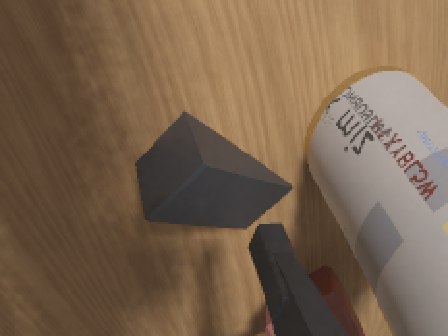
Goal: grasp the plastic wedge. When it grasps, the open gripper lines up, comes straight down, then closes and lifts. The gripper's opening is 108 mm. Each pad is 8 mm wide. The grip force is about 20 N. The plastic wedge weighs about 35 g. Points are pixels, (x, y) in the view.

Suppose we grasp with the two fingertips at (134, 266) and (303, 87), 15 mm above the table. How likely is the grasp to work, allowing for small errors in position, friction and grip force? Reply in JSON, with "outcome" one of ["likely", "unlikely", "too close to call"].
{"outcome": "likely"}
